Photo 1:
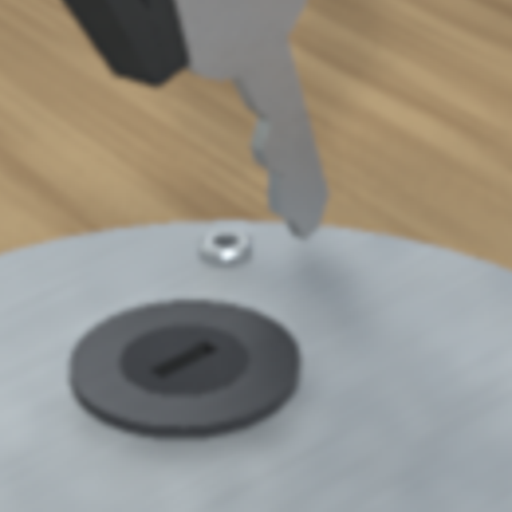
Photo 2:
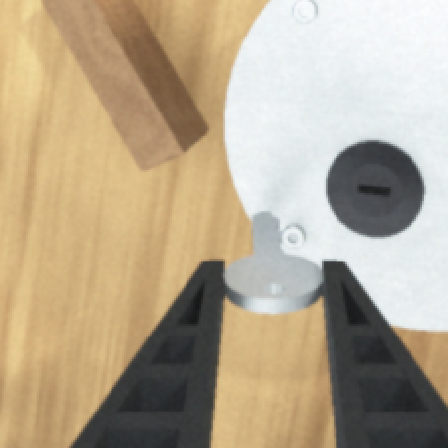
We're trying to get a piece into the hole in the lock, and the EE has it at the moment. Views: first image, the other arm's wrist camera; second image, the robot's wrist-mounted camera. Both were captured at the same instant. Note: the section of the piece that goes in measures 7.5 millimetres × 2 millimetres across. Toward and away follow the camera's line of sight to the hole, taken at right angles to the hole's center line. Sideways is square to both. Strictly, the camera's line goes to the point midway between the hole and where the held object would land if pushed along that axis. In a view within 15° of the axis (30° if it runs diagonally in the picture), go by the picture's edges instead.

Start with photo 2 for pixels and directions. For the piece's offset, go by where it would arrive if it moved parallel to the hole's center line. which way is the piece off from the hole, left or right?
left
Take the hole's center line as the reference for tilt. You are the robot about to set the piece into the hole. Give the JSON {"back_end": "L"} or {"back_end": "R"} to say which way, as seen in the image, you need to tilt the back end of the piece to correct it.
{"back_end": "L"}
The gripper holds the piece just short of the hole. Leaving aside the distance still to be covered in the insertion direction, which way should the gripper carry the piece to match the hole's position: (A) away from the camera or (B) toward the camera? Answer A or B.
B
